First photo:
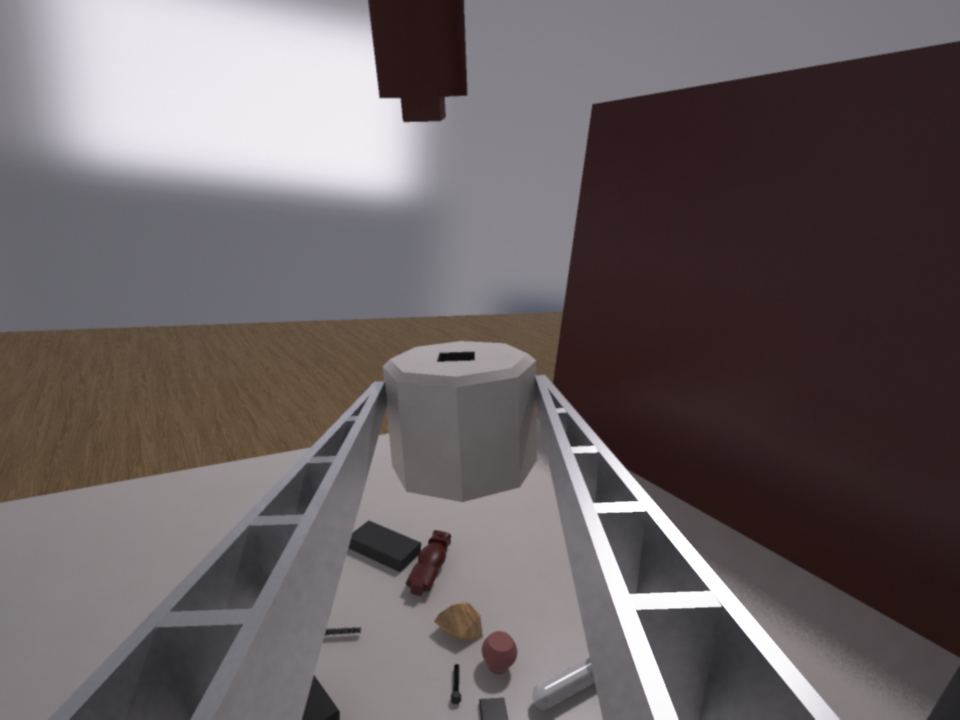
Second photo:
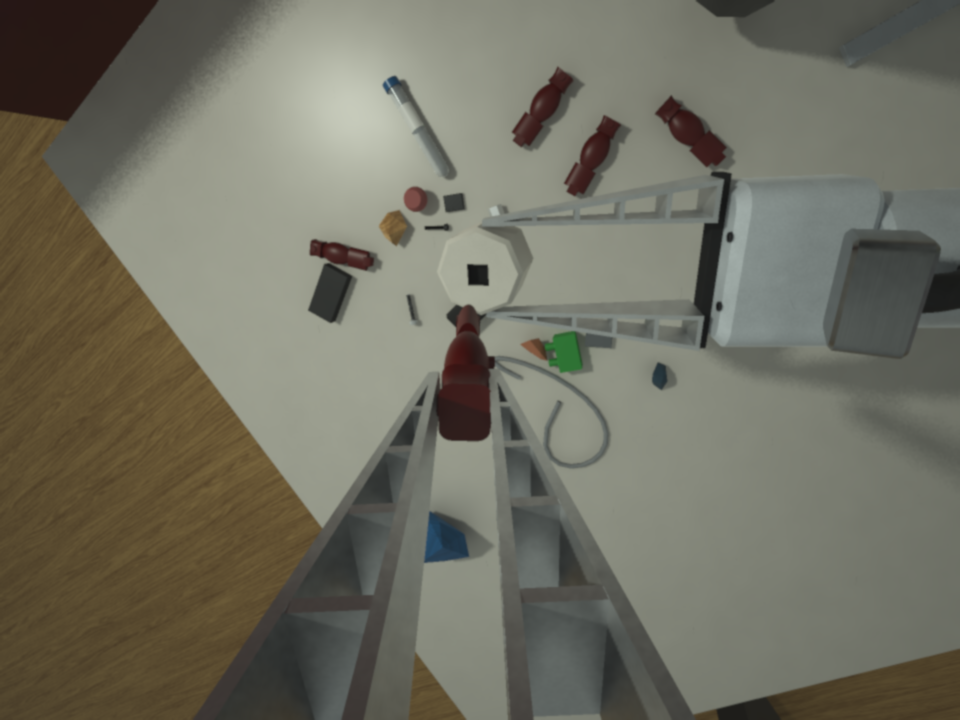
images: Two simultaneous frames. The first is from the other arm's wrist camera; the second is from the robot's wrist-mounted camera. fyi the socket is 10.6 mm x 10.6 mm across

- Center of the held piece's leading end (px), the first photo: (425, 120)
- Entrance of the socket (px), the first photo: (456, 356)
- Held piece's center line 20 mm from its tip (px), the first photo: (417, 24)
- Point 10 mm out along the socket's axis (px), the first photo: (454, 324)
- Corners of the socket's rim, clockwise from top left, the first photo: (440, 352), (473, 351), (473, 360), (438, 361)
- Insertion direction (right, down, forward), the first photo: [0.04, 0.97, 0.26]
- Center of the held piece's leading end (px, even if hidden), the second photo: (468, 326)
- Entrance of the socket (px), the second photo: (478, 275)
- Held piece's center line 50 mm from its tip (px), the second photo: (466, 379)
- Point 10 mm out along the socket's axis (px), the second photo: (473, 280)
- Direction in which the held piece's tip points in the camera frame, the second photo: [-0.01, -0.40, 0.91]
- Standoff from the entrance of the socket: 64.7 mm
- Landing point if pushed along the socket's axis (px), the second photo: (501, 283)
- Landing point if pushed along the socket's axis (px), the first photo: (440, 368)

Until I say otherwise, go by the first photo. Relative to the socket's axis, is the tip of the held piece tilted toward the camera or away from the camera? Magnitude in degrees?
Away, 15°

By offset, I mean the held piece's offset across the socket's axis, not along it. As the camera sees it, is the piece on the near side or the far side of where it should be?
the near side

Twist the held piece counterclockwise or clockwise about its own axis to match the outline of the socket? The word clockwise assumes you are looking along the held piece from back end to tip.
Counterclockwise

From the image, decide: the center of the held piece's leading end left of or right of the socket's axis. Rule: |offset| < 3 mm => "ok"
Left

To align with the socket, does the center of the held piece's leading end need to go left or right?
Right

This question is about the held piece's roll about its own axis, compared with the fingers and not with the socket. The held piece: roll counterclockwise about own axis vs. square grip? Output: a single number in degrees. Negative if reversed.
-5
